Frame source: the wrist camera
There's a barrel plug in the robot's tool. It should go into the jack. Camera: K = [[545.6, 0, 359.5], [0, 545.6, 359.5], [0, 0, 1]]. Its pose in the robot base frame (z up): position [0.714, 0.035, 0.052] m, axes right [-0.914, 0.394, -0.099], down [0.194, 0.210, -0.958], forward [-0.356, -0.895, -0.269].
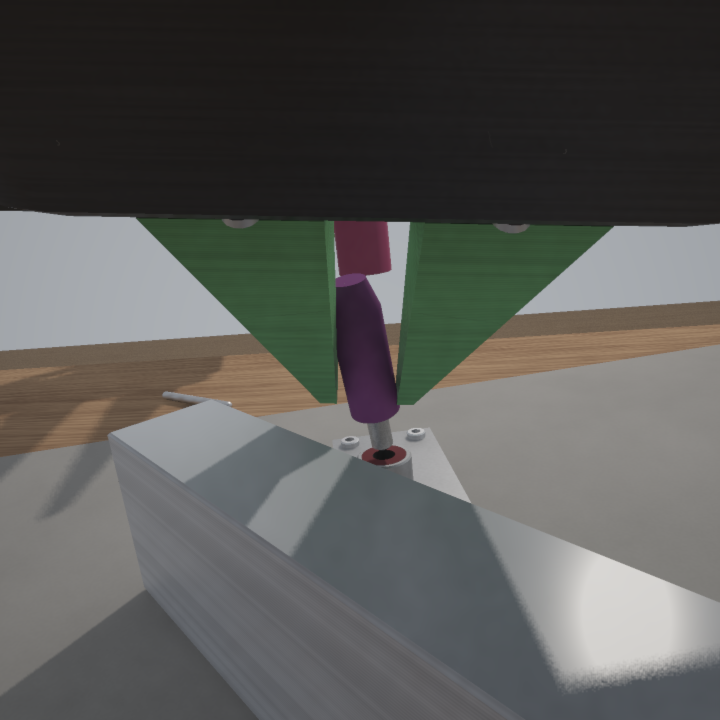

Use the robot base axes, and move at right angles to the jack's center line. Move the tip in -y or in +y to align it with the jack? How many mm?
-y, 0.7 mm
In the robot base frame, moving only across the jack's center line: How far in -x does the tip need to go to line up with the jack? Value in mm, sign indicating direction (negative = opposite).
0.3
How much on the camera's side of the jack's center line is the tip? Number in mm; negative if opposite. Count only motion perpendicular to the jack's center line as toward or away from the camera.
0.7
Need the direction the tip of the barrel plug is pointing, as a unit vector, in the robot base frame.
[-0.16, -0.14, -0.98]
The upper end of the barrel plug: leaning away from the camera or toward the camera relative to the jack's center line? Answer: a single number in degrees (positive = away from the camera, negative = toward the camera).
-11
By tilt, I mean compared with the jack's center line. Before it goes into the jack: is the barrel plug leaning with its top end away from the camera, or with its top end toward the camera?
toward
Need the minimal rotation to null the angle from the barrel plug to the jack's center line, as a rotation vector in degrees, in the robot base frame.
[8, -9, 0]
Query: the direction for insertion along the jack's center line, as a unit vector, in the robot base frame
[0.00, 0.00, -1.00]
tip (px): x=382, y=445
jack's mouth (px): x=383, y=454
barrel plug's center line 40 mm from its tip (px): x=351, y=298
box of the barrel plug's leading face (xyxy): [375, 441, 390, 450]
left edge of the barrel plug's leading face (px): x=375, y=447
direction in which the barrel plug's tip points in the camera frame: [0.19, 0.87, 0.45]
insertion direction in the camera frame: [0.10, 0.96, 0.27]
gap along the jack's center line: 2.9 mm
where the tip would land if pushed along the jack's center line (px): x=383, y=456
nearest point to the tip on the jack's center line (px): x=382, y=444
